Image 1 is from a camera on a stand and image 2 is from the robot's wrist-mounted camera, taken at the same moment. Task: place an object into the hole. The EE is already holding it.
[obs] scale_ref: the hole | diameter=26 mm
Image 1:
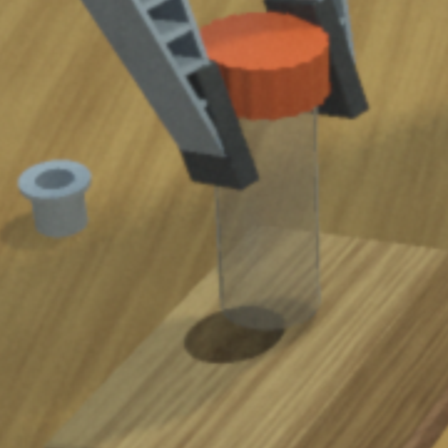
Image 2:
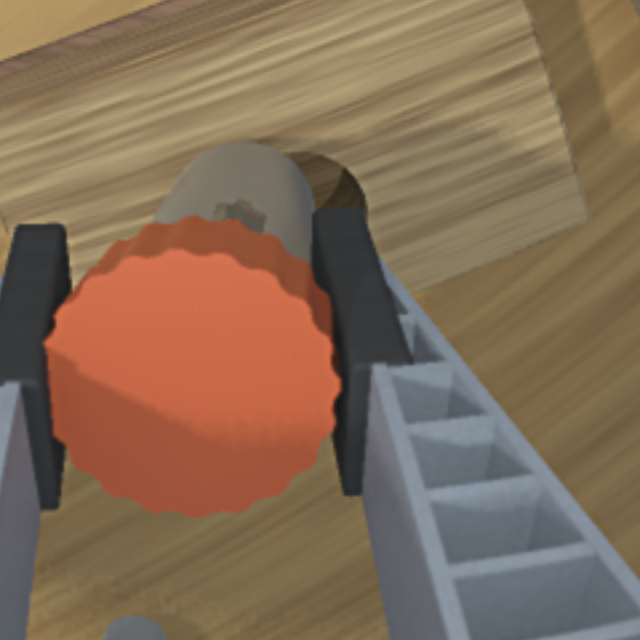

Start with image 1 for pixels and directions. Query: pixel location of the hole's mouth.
[235, 334]
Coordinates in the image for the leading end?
[270, 305]
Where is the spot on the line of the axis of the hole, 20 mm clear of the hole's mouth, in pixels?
[219, 269]
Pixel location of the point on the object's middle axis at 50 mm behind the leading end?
[264, 136]
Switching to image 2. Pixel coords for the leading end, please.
[242, 211]
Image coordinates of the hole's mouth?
[296, 220]
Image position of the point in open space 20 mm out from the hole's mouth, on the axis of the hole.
[307, 263]
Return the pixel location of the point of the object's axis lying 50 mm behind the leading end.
[212, 307]
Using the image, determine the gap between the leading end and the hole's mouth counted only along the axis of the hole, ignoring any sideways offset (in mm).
4.7 mm
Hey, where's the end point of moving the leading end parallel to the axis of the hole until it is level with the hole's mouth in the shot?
[241, 202]
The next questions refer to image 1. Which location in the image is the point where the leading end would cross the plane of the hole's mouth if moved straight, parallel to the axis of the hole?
[274, 320]
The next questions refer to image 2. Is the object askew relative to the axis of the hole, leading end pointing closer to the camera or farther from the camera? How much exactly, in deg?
Farther, 6.9°
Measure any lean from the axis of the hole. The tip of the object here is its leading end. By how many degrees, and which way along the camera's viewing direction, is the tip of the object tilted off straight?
6.9° away from the camera
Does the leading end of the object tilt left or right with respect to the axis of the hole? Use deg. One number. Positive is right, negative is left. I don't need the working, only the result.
5.3
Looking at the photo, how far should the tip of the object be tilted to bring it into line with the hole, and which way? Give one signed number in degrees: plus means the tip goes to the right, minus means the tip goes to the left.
-5.3°
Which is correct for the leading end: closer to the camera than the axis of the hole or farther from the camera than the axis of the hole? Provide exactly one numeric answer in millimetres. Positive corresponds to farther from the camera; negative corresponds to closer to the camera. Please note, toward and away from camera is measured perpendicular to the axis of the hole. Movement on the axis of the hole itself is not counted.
-5.4
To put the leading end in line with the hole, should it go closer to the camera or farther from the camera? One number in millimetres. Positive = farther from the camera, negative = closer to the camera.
5.4
